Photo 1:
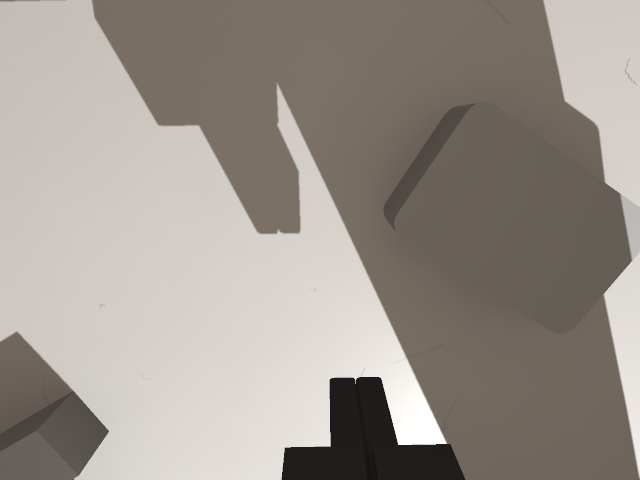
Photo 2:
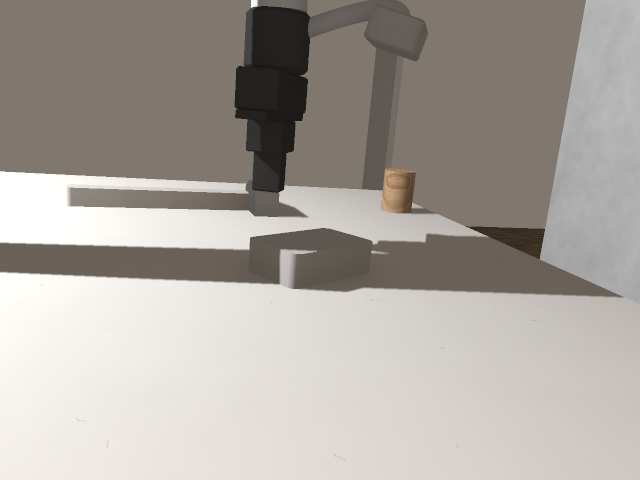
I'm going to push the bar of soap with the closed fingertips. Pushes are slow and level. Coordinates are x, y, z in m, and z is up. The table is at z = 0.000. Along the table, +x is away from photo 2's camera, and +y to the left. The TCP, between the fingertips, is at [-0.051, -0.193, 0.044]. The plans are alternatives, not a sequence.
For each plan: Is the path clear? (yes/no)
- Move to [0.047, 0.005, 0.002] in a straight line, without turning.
no
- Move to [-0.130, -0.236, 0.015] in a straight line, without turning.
no
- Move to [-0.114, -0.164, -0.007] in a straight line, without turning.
no
